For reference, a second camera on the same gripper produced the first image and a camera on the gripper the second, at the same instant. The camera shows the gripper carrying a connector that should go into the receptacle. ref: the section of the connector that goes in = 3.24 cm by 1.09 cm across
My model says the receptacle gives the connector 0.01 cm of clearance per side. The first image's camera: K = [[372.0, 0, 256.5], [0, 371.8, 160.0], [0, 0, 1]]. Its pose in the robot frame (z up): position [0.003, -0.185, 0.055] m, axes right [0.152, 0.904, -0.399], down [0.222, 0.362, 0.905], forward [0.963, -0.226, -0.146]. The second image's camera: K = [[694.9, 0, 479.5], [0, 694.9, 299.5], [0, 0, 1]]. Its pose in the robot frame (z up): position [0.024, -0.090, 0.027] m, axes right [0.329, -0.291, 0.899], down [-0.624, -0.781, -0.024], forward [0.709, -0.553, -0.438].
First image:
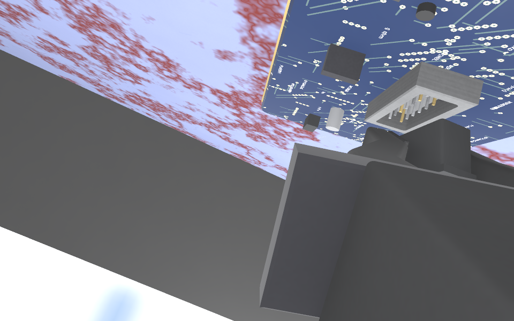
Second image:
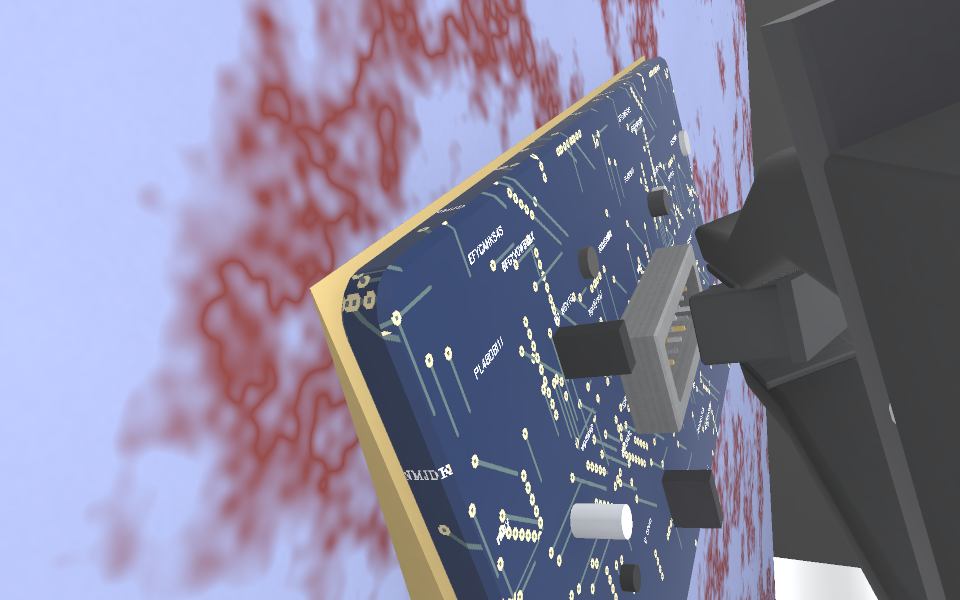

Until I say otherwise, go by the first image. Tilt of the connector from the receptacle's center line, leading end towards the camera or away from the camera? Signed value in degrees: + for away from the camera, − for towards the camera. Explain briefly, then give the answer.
Leading end at (412, 140)
10 mm back along its center line: (411, 171)
If it were straight, that would be at (404, 171)
The difference has a component of 1.0 px towards the camera
At about 0.71 px/mm, that's 1.0 / 0.71 = 1.4 mm
Its rear end leans asin(1.4 / 10) = 8° that way, so its leading end points away from the camera
=> 8

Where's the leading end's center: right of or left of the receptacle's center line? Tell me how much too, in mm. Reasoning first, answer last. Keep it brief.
Leading end at (412, 140), receptacle at (411, 114)
Gap along the axis ≈ 8.1 mm
Pushed straight in, it lands at (418, 116)
Its miss has a component of 6.8 px right
Scale that way ≈ 3.43 px/mm
Offset = 6.8 / 3.43 = 2.0 mm
=> 2.0 mm right

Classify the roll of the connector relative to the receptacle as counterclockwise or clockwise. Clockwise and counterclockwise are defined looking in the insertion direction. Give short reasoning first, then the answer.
Across its leading end, its midline runs from (398, 135) to (425, 146)
Matched to the receptacle, that would run from (395, 137) to (429, 144)
So it's rolled about 17° clockwise
=> Clockwise

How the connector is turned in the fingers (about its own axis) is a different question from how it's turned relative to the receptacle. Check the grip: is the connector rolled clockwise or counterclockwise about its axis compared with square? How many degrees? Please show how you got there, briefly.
Across its leading end, its midline runs from (398, 135) to (425, 146)
Square in the fingers, that would run from (395, 137) to (429, 144)
So it's rolled about 17° clockwise
=> 17° clockwise

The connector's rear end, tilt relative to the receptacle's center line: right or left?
Right

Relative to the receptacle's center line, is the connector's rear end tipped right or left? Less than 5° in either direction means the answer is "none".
Right
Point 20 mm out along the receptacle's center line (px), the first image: (396, 175)
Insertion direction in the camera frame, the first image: [0.29, -0.95, 0.14]
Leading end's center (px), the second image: (732, 311)
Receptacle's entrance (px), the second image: (687, 327)
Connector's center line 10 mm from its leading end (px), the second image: (793, 304)
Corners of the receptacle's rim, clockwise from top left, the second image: (693, 263), (705, 314), (680, 405), (664, 343)
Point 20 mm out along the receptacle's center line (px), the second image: (811, 313)
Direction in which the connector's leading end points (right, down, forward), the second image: [-0.74, 0.14, 0.66]
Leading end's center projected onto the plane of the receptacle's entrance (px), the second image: (684, 317)
